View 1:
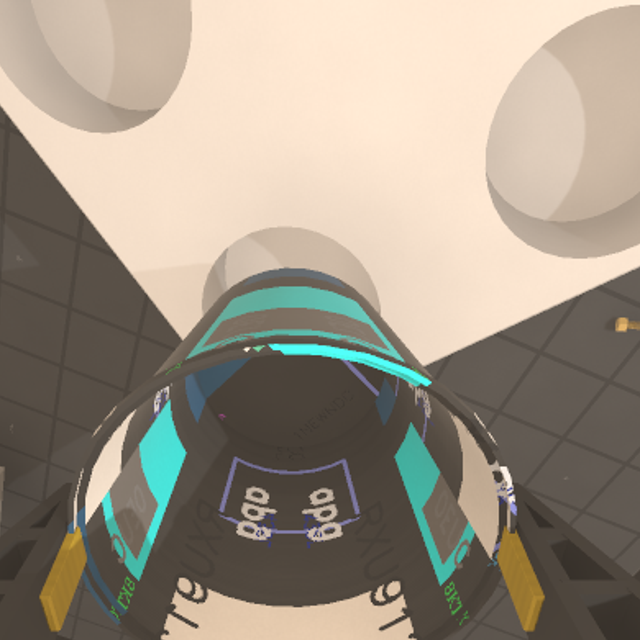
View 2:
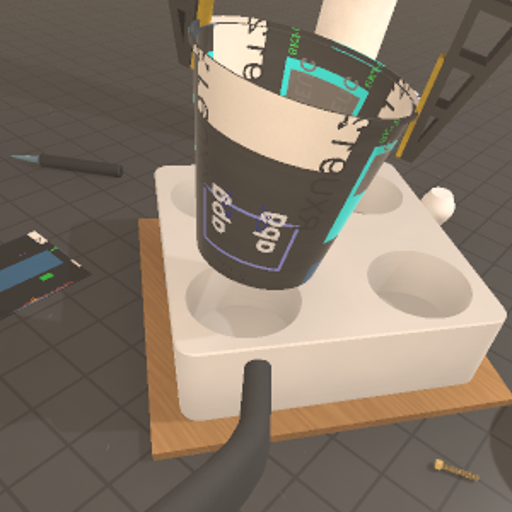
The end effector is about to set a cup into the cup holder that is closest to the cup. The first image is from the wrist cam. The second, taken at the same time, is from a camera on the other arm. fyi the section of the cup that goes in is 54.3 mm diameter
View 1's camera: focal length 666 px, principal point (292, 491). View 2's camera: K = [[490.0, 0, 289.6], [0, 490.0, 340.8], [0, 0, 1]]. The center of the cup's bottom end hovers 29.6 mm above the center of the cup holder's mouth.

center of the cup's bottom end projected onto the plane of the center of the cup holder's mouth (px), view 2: (254, 299)
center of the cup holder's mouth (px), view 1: (290, 319)
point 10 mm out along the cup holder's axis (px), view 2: (245, 280)
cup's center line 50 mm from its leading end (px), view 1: (291, 465)
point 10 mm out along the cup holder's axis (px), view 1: (284, 333)
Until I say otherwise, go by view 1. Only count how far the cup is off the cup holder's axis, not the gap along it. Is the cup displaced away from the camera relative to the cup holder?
No
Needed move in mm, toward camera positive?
-1.9 mm
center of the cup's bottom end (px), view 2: (258, 249)
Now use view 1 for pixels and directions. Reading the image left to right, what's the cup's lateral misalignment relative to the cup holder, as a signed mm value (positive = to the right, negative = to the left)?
+5.0 mm
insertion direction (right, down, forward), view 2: [-0.10, 0.69, 0.72]
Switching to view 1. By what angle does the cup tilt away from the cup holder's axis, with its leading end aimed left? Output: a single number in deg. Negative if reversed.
+8
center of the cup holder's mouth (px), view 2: (244, 296)
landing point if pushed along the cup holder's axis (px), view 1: (307, 319)
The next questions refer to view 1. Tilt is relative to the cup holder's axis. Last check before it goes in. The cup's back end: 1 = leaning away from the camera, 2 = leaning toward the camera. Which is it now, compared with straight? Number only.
2
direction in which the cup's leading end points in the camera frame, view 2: [-0.27, 0.68, 0.68]
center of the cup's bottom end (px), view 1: (291, 365)
